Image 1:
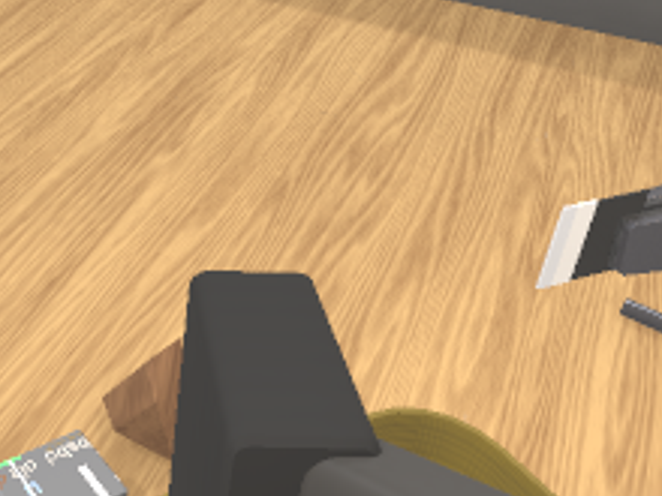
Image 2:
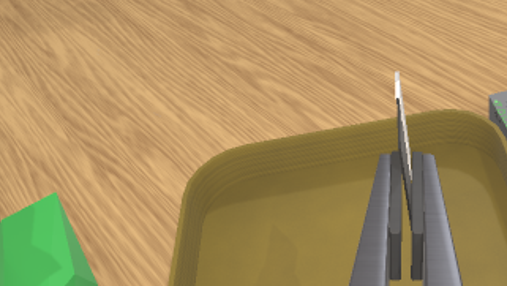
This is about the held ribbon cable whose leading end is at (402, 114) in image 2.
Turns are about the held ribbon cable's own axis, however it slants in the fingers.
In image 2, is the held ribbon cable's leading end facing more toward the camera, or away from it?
Away
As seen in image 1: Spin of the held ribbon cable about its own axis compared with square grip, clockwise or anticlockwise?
Clockwise
